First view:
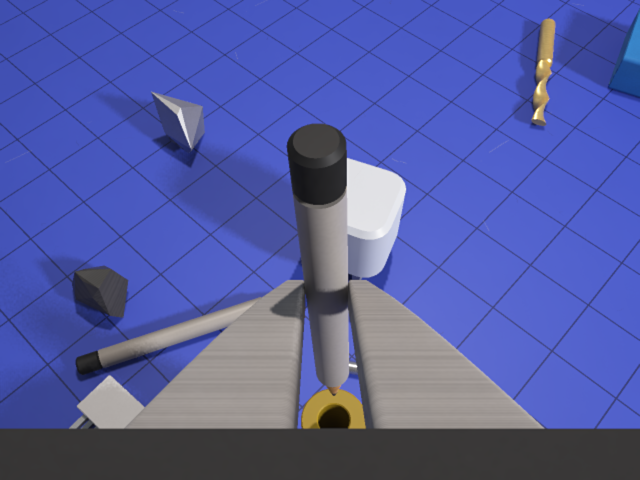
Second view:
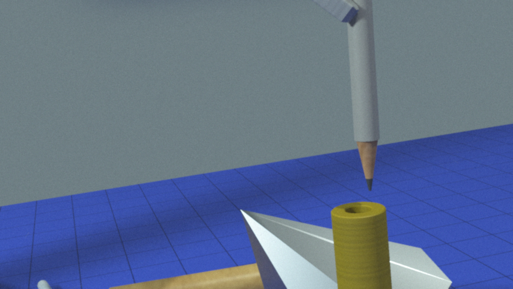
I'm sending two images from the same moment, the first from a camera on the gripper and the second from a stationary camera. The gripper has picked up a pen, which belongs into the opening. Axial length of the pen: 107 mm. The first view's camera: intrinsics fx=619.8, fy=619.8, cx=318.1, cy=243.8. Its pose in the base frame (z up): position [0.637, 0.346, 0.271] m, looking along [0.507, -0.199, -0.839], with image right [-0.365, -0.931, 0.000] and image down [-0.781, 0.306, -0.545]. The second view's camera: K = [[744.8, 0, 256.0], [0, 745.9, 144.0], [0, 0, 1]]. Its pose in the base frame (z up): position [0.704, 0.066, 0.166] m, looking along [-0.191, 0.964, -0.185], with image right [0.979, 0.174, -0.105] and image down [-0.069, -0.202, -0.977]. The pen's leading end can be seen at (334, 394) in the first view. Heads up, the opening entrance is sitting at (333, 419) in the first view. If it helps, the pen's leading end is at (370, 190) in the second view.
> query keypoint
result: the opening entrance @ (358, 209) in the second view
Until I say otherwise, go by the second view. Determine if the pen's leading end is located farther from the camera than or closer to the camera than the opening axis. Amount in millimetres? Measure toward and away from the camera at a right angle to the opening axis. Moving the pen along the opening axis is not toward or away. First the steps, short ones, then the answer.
The second view: lower end at (370, 190), opening at (358, 209)
The first view: lower end at (334, 394), opening at (333, 419)
Let g be the gap along the axis, d the offset away from the second view's camera, and s the offset to the right in the second view
s ≈ 4.6 mm
In the second view it looks 6.1 mm out along the axis: 0.96 g + 0.28 d = 6.1
In the first view it looks -0.4 mm across the axis (right is positive): -0.87 d - 0.49 s = -0.4
Solving: g = 7.0 mm, d = -2.1 mm
=> closer, 2.1 mm

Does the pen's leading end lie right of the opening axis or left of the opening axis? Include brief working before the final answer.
Lower end at (370, 190), opening at (358, 209)
Gap along the axis ≈ 7.0 mm
Pushed straight in, it lands at (371, 209)
Its miss has a component of 13.3 px right
Scale that way ≈ 2.87 px/mm
Offset = 13.3 / 2.87 = 4.6 mm
=> right

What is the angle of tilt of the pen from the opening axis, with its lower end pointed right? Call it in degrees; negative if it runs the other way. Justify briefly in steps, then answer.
Lower end at (370, 190)
50 mm back along its center line: (361, 45)
If it were straight, that would be at (358, 46)
The difference has a component of 3.0 px right
At about 3.01 px/mm, that's 3.0 / 3.01 = 1.0 mm
Its top leans asin(1.0 / 50) = 1° that way, so its lower end points left
=> -1

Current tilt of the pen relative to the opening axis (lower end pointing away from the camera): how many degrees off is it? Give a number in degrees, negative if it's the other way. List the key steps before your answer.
If it were straight, the pen would be seen about 75° from end-on
It's seen about 77° from end-on
Its top leans 77 - 75 = 2° farther from the camera, so its lower end points closer to the camera
=> -2

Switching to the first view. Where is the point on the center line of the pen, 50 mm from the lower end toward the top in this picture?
(328, 316)

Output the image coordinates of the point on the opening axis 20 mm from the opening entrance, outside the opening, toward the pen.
(335, 396)

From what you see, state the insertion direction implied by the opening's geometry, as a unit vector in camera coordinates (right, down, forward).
[0.00, 0.54, 0.84]

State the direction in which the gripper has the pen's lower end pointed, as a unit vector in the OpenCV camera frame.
[0.05, 0.55, 0.84]

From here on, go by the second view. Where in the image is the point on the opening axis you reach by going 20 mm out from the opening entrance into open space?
(353, 153)

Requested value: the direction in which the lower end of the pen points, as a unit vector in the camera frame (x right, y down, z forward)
[0.08, 0.99, 0.15]

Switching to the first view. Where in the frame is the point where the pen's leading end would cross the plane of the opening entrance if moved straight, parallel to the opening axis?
(333, 402)
